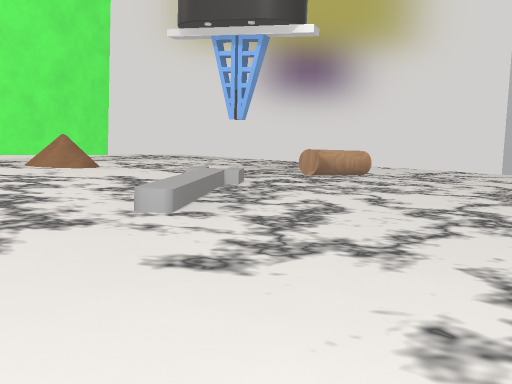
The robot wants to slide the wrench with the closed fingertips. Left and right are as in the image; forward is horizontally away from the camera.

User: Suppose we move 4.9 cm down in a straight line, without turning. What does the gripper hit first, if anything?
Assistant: The wrench
